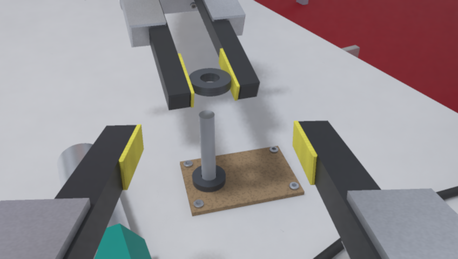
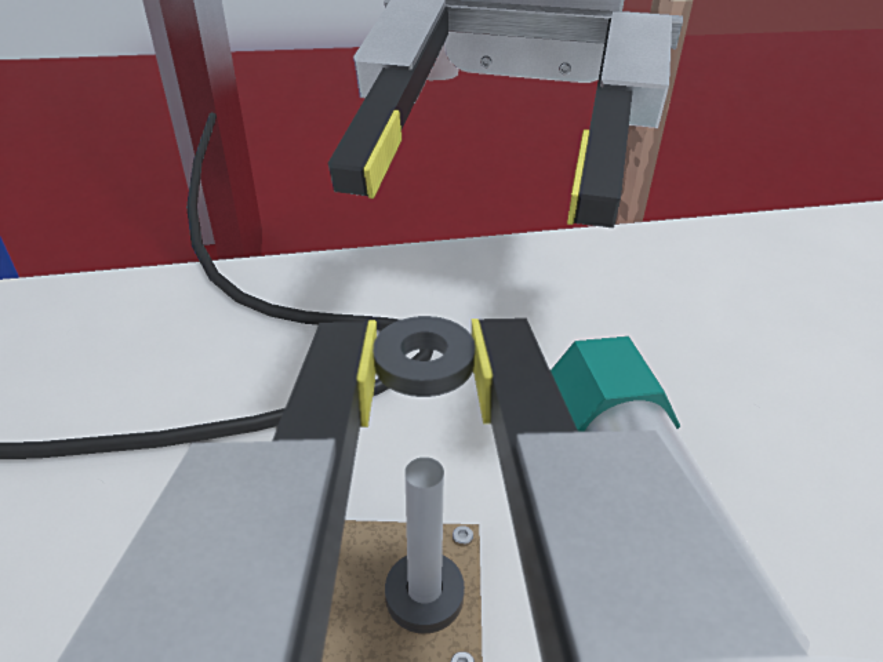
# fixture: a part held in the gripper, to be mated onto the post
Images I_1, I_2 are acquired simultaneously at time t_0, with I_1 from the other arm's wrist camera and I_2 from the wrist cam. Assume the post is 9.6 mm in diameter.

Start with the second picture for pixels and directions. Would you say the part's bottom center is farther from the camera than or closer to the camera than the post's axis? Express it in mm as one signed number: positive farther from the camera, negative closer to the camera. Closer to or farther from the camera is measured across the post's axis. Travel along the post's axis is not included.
10.4

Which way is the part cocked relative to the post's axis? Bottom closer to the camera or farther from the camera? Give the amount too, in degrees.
0°

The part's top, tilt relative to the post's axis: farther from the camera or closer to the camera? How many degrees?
0°
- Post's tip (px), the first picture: (206, 114)
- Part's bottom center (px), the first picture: (210, 86)
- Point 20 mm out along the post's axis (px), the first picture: (205, 85)
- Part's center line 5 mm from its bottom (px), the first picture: (209, 78)
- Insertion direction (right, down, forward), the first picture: [0.00, 0.81, 0.59]
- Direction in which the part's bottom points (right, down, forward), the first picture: [-0.02, 0.81, 0.58]
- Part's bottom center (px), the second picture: (424, 363)
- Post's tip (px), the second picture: (424, 472)
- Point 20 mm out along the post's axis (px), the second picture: (424, 412)
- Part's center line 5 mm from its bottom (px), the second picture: (424, 346)
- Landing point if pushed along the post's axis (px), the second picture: (424, 440)
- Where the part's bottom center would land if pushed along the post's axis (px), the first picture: (211, 124)

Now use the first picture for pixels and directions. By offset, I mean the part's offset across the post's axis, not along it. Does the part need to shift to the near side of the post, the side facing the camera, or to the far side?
far
